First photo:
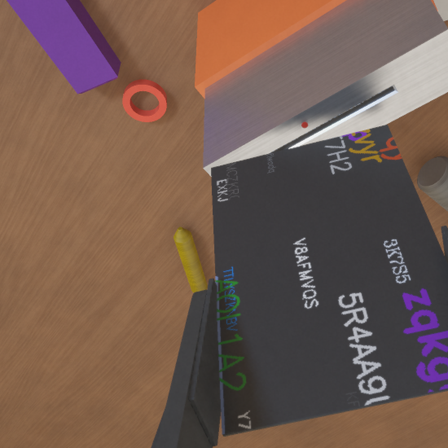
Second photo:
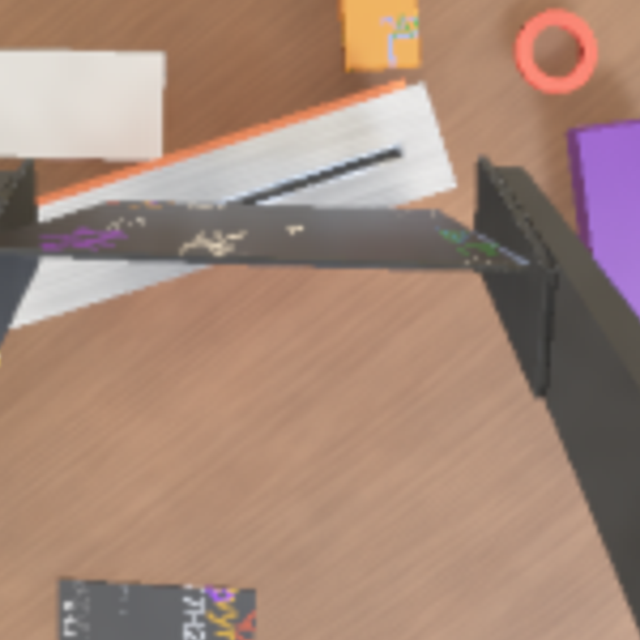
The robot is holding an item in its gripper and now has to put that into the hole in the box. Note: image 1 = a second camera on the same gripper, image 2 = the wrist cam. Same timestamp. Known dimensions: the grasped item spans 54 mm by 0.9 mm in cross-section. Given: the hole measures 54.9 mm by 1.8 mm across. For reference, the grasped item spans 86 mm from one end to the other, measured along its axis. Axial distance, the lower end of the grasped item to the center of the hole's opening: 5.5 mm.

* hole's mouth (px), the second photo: [246, 201]
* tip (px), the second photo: [273, 207]
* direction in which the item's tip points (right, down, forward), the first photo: [-0.10, -0.71, 0.70]
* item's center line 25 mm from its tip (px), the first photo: [310, 201]
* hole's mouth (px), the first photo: [311, 134]

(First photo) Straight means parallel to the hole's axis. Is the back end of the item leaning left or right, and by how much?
Right, 2°

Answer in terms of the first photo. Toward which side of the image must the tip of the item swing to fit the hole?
Right
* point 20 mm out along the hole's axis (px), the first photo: [319, 176]
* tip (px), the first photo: [298, 147]
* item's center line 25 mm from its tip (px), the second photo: [268, 217]
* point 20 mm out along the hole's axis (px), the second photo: [243, 206]

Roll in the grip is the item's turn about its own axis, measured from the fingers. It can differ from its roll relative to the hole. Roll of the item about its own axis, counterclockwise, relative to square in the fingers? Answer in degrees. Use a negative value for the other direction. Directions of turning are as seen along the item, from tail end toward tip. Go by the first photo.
-2
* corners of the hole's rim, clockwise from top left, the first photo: [237, 172], [391, 88], [393, 92], [240, 175]
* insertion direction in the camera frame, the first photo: [-0.07, -0.72, 0.69]
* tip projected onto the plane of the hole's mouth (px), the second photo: [273, 205]

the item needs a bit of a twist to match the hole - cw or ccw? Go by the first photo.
ccw

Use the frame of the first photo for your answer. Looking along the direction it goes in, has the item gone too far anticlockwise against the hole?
No

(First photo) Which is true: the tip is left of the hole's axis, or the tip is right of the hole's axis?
left

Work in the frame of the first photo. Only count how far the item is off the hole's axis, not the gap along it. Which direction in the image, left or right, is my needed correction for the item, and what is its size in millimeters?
Right, 5 mm
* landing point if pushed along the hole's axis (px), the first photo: [296, 136]

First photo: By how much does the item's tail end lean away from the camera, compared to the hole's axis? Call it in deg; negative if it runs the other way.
-1

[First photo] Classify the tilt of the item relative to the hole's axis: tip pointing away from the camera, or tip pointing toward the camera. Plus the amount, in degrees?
away, 1°
